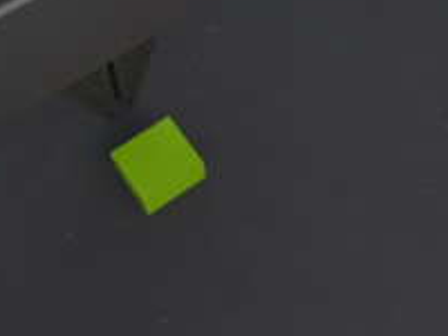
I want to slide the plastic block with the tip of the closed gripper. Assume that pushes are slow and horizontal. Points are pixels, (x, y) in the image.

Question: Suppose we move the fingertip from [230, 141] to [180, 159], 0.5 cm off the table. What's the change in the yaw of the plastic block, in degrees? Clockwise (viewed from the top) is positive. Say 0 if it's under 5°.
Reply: 0
